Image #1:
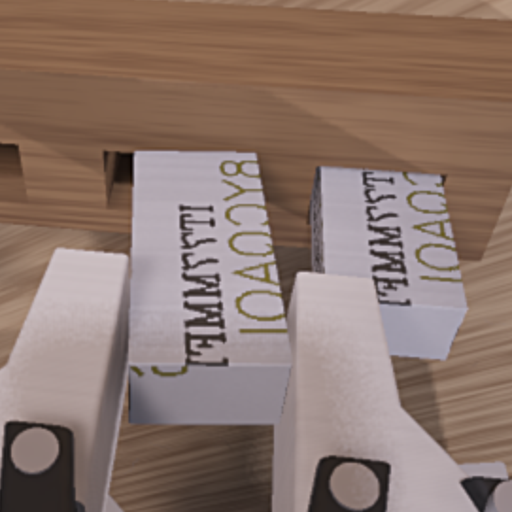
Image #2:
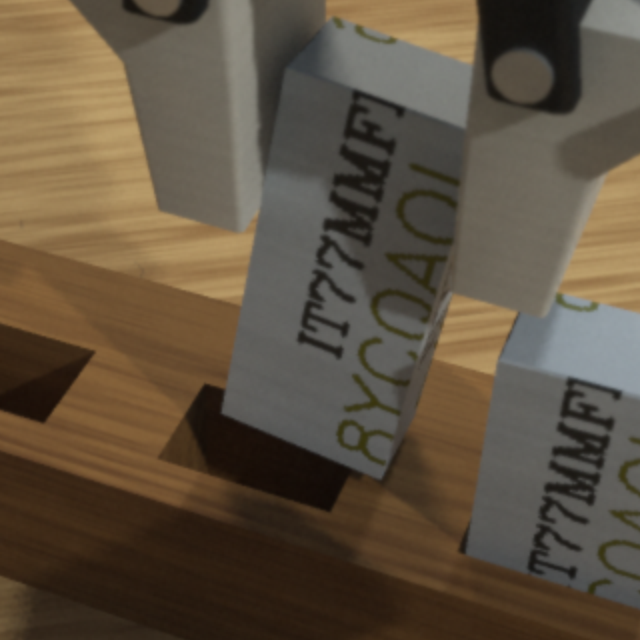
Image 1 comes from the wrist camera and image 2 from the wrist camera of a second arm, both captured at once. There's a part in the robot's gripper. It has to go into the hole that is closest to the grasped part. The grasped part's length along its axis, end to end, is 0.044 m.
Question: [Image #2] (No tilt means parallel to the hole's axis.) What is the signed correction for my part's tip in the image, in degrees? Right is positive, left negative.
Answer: 8°

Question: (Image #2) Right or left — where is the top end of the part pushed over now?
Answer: It is pushed over to the right.

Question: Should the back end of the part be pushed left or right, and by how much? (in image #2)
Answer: Left, 8°

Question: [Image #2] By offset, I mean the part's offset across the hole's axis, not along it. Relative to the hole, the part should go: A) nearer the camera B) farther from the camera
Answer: A

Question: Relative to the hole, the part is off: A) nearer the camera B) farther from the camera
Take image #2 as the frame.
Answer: B

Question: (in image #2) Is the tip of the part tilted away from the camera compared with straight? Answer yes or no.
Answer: no

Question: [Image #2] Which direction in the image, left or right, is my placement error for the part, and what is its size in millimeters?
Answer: Right, 5.9 mm

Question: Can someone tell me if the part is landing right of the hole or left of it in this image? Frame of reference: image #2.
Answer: It's landing right of it.
